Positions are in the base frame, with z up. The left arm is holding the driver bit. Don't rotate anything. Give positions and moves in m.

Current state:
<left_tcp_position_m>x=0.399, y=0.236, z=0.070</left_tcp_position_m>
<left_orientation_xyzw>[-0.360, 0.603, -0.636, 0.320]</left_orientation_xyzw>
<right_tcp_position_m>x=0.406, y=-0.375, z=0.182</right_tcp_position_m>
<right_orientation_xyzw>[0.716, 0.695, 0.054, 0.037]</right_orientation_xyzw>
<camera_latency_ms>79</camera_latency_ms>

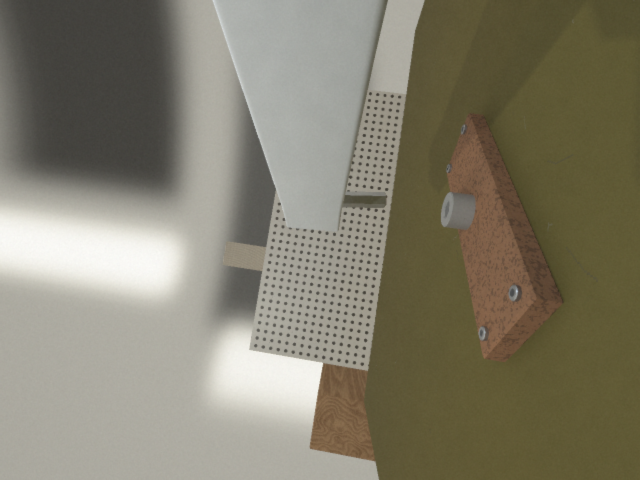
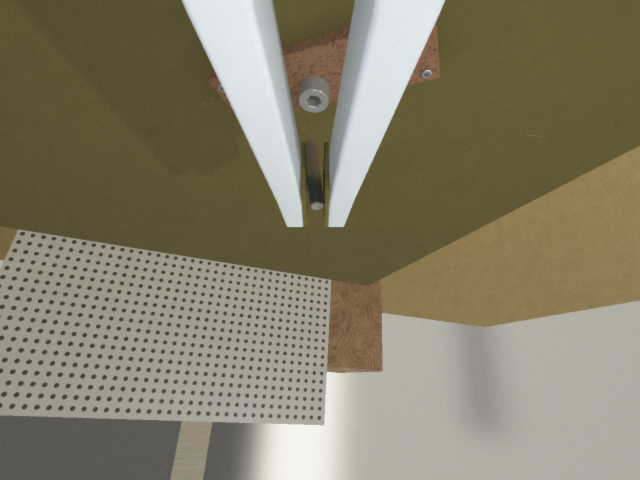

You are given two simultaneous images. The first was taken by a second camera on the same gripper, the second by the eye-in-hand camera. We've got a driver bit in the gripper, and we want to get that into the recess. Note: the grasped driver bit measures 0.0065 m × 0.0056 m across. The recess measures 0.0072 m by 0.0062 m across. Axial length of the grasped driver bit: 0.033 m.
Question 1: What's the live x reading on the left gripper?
0.399
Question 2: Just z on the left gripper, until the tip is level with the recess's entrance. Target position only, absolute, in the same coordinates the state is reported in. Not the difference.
x=0.399, y=0.236, z=0.045
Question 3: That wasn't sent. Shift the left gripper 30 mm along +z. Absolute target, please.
x=0.399, y=0.236, z=0.100
